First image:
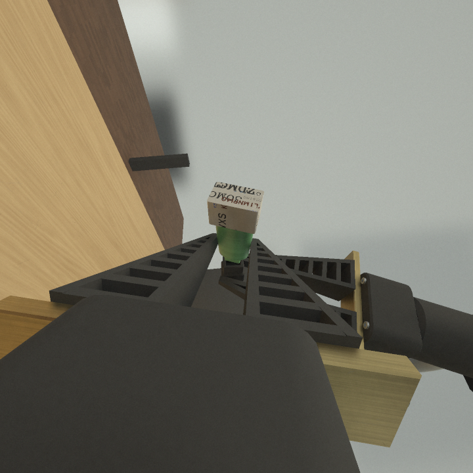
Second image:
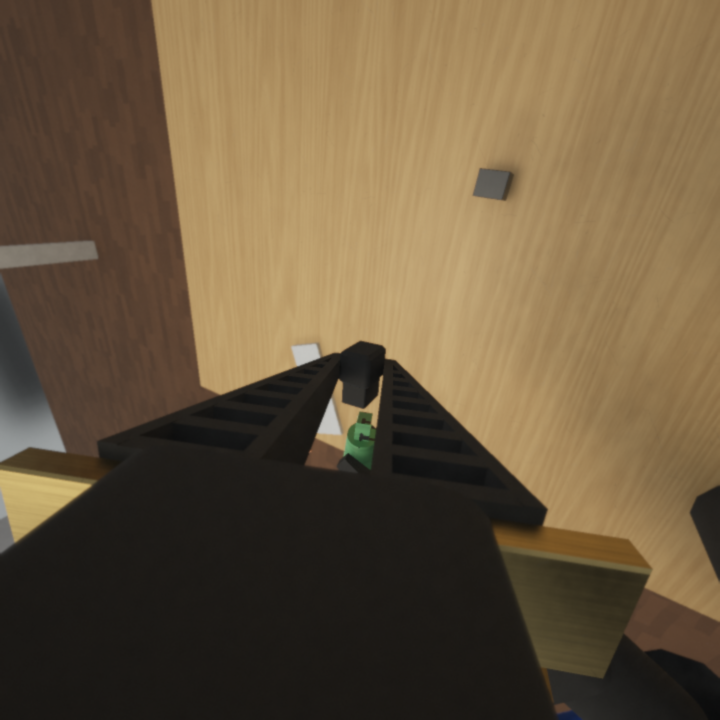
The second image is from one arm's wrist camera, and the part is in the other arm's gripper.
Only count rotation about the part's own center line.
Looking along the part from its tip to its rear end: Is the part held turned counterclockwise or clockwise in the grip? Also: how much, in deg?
Counterclockwise, 7°
